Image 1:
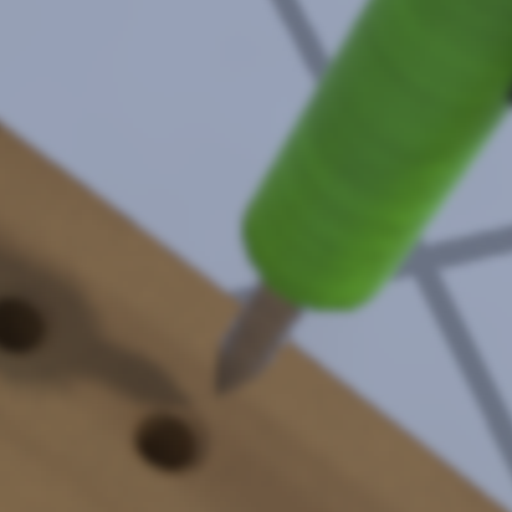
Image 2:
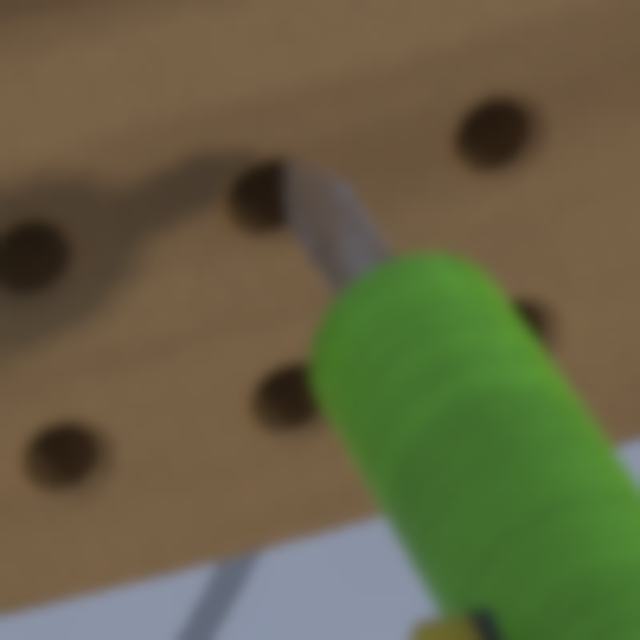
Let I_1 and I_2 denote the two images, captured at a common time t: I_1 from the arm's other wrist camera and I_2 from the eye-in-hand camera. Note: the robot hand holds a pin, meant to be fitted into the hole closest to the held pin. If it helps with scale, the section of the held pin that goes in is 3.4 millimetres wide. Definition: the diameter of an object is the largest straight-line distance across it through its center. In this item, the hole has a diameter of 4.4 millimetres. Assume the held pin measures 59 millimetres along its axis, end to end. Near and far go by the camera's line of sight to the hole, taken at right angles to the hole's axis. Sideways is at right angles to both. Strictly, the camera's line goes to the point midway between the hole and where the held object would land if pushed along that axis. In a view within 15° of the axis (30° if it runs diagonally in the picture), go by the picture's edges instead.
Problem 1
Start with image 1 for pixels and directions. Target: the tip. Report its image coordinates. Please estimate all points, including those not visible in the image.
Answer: (217, 394)

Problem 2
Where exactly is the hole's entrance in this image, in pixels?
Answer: (168, 436)

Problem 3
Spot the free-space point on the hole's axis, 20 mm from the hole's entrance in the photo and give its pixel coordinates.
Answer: (266, 284)

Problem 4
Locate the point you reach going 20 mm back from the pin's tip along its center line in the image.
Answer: (321, 236)

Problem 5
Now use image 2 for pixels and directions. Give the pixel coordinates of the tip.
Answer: (290, 161)

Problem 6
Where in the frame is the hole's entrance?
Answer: (269, 204)

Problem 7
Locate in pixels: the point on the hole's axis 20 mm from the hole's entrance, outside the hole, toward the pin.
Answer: (386, 397)

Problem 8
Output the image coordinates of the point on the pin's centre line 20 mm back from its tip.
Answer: (414, 353)

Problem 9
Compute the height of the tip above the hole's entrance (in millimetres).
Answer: 2.3

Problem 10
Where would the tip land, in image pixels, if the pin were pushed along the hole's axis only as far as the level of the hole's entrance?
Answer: (277, 142)

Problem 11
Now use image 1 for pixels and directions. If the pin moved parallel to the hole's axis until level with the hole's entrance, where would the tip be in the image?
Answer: (207, 410)

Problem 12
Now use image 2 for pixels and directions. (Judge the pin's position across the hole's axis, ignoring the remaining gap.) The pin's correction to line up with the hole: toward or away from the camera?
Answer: Away

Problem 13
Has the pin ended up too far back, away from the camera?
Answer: No
